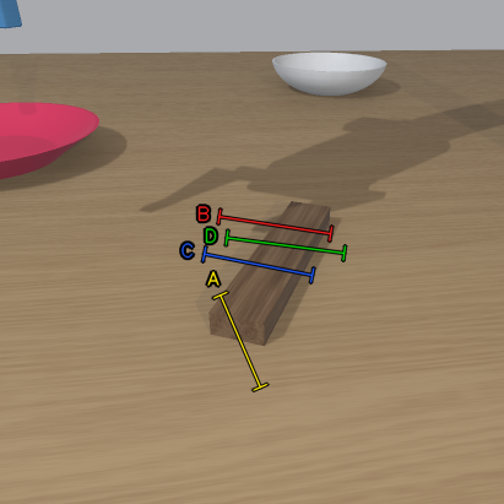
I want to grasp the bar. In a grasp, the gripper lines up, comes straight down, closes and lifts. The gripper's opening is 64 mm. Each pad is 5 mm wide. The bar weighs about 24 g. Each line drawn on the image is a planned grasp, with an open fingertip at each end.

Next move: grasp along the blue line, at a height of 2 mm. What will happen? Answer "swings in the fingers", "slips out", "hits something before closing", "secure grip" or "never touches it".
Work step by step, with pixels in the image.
Open fingertips: [204, 254] and [312, 275]
Way in: clear.
The fingers overlap it by 10 mm from their tips.
Width at the pads: 25 mm
Once gripped, the pads press on it head-on.
Weight: about 24 g
Center of mass: [280, 259], 3 mm horizontally from the middle of where it's gripped
The pads can hold that.
Answer: secure grip
